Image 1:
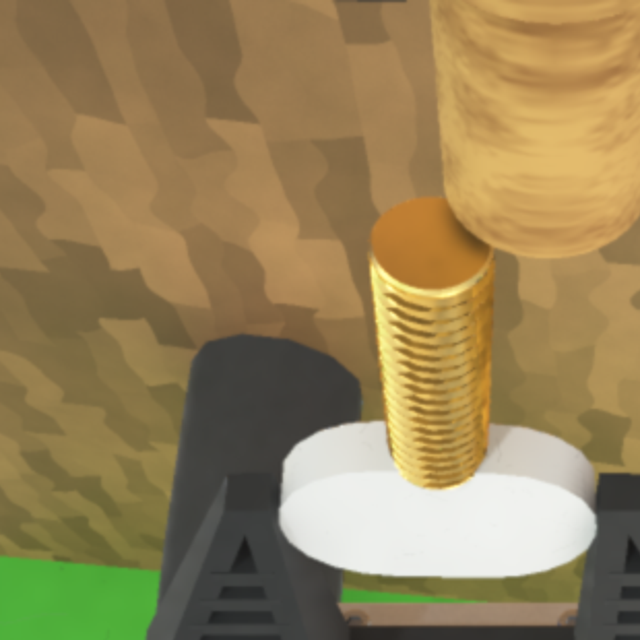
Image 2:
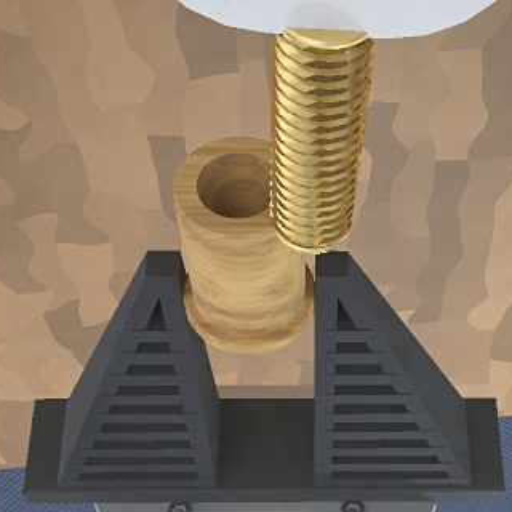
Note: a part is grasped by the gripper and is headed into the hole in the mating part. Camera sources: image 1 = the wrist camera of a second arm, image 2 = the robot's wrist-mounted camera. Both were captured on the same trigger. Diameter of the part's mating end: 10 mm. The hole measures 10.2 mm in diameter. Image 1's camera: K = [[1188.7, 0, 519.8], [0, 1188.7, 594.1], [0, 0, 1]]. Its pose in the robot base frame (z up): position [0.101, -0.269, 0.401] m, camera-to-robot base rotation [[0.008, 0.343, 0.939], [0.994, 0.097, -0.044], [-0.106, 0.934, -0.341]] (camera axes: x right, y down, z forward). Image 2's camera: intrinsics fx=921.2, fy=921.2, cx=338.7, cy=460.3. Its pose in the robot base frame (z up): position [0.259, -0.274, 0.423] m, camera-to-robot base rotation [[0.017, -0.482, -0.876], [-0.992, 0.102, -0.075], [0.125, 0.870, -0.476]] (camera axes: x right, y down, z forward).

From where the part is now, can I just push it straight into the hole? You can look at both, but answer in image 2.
Not yet. Tilt the part's rear end 3° left, pivoting on its tip. Shift the part 8.5 mm left and 6.4 mm away from the camera. Then push it straight in.
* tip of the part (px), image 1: [431, 242]
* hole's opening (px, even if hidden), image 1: [546, 180]
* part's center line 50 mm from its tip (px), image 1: [440, 541]
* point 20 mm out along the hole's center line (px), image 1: [542, 337]
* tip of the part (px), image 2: [311, 222]
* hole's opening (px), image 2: [238, 184]
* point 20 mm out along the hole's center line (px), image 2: [223, 51]
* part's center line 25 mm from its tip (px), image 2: [322, 51]
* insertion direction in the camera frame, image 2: [-0.03, 0.41, 0.91]
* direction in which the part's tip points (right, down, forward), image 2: [-0.07, 0.41, 0.91]
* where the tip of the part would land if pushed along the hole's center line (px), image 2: [311, 224]
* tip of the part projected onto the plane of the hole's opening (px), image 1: [431, 239]

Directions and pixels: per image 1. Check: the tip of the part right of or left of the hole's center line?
left
